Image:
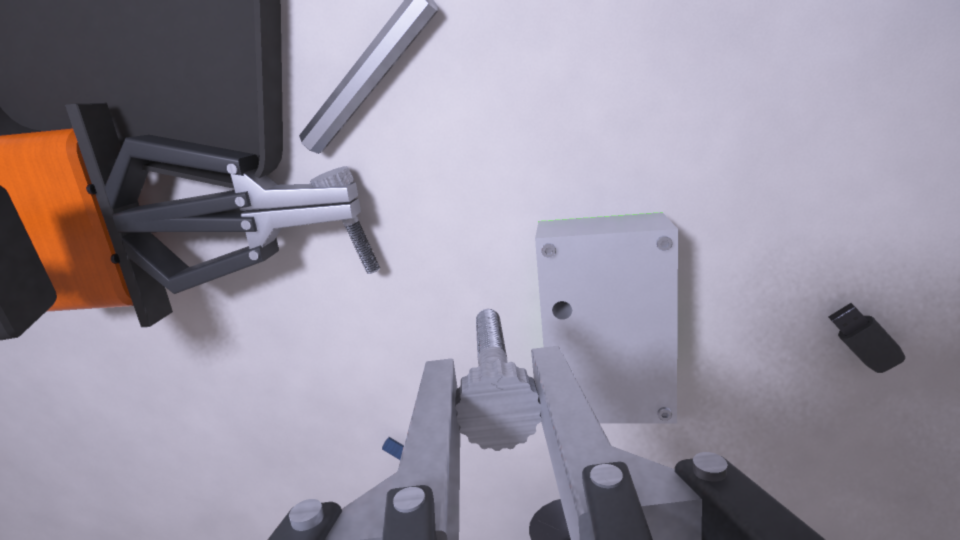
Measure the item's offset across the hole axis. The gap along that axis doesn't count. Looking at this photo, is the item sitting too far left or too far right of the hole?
It's sitting too far left.
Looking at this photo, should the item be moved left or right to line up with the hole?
It should be moved right.
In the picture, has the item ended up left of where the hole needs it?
Yes
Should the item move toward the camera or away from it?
away
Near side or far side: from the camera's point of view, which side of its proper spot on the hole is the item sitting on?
Near side
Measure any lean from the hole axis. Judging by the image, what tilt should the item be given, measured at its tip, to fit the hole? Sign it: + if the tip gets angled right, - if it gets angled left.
10.2°
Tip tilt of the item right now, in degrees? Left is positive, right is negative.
+10.2°
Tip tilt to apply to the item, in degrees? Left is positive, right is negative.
-10.2°
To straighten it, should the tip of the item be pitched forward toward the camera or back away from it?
The tip should be pitched forward toward the camera.
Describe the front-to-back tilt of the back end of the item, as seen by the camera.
Leaning toward the camera
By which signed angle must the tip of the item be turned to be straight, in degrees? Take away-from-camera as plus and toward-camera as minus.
-2.1°
